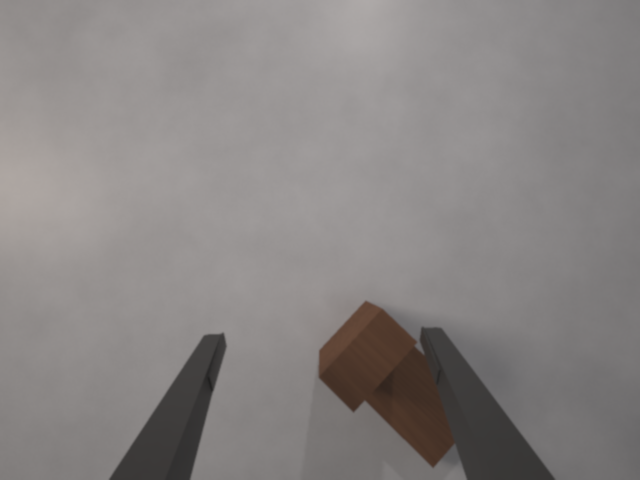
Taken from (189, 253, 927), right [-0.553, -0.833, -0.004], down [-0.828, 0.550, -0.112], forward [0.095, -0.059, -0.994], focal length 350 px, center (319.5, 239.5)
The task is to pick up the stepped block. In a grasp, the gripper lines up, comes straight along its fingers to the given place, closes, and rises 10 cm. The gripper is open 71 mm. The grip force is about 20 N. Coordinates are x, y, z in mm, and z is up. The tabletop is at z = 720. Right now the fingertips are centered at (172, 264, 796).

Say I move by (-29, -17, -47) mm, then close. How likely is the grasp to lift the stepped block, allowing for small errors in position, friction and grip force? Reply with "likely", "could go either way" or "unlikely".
likely
